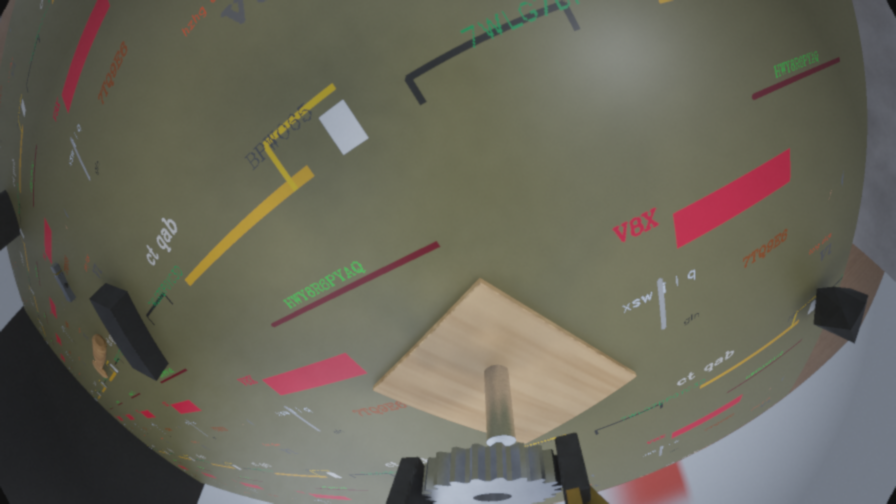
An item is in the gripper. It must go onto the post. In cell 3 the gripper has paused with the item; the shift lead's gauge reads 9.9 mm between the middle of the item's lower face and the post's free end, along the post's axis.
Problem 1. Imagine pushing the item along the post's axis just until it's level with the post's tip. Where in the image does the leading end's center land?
(490, 438)

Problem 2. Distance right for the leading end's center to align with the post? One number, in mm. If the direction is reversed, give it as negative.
3.2

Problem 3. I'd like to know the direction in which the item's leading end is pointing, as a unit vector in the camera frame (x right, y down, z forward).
[0.05, -0.52, 0.85]

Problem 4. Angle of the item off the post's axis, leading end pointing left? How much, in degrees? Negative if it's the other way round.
-1

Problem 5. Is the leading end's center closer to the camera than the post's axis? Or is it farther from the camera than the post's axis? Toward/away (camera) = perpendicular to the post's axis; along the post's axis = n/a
closer

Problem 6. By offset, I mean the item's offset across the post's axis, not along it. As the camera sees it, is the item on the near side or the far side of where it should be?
the near side

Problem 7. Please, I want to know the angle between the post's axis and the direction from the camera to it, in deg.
66

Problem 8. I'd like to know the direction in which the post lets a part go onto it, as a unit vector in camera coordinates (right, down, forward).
[0.04, -0.52, 0.86]

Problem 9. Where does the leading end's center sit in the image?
(491, 467)

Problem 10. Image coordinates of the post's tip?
(501, 441)

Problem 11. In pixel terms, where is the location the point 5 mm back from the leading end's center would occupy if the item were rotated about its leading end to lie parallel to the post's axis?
(492, 482)
